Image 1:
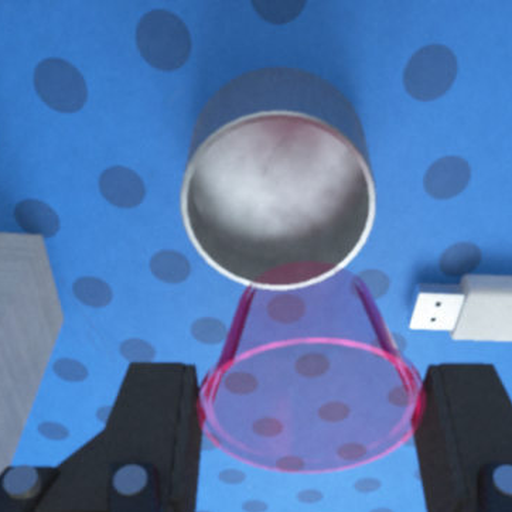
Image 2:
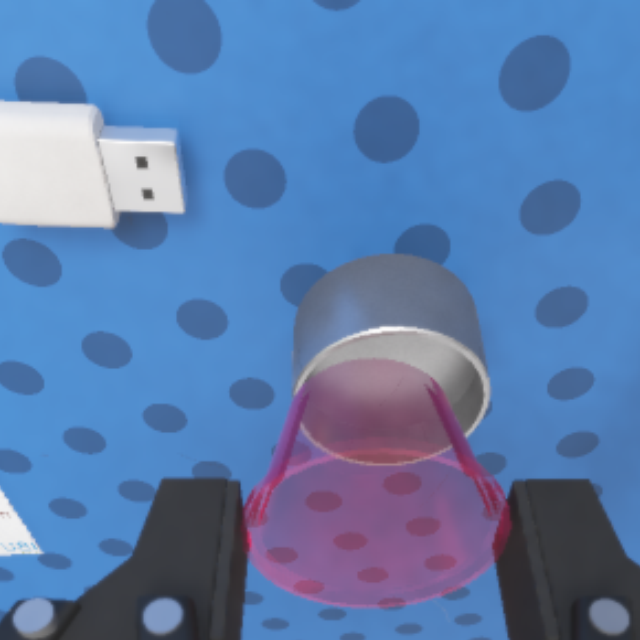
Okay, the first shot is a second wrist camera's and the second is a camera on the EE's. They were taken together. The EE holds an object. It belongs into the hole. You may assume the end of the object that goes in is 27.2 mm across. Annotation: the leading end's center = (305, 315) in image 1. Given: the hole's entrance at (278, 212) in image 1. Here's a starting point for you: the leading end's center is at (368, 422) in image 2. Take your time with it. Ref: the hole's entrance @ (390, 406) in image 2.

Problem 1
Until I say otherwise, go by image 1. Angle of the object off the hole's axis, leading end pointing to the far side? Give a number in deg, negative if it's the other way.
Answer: -4.0

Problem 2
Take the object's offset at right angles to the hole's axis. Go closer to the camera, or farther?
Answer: Closer.

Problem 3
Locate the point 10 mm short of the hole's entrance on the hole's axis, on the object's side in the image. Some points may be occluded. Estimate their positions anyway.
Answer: (278, 241)

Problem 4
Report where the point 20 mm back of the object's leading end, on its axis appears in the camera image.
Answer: (309, 395)

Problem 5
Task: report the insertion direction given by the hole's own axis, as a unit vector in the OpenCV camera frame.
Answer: [0.00, -0.75, 0.66]

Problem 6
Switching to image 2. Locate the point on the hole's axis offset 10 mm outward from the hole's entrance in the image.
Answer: (393, 445)

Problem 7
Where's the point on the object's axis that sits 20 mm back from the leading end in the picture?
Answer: (373, 516)

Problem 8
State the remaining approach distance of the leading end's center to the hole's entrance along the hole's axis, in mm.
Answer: 15.8 mm

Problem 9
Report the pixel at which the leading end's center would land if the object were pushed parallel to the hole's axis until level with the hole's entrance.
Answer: (365, 356)

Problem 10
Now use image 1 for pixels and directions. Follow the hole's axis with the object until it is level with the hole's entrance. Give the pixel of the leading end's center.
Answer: (303, 267)
